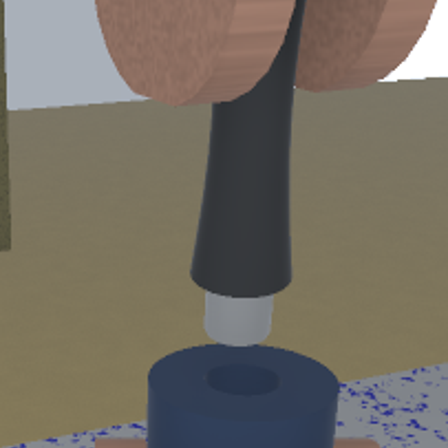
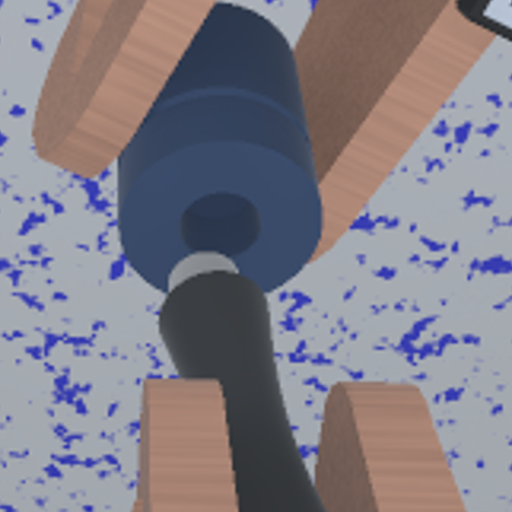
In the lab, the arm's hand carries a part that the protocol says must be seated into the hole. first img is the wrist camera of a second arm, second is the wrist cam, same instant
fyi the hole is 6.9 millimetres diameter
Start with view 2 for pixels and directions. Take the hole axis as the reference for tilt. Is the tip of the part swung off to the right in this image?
No.
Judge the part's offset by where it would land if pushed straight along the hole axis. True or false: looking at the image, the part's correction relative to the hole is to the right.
True
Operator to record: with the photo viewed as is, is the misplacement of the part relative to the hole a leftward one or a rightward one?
Leftward
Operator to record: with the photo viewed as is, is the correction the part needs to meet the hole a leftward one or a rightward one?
Rightward
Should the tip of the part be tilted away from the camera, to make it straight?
No
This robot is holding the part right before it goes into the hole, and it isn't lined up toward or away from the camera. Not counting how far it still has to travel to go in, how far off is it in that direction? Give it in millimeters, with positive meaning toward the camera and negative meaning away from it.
-3 mm
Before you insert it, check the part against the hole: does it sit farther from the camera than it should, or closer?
Farther
